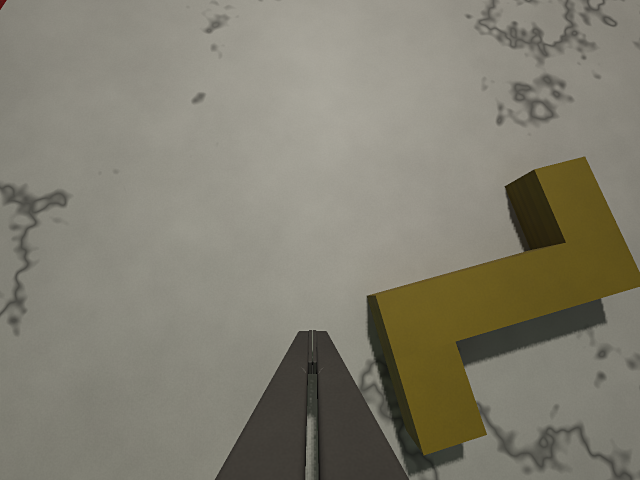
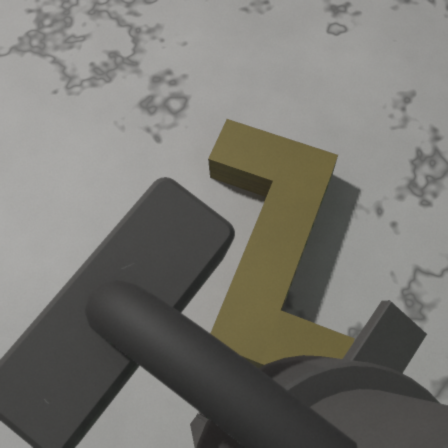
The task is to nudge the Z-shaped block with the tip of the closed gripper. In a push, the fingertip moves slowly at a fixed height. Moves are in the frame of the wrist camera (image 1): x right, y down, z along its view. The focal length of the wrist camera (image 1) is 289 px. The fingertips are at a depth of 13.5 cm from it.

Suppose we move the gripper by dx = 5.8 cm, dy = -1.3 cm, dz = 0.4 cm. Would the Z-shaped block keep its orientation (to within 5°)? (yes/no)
yes
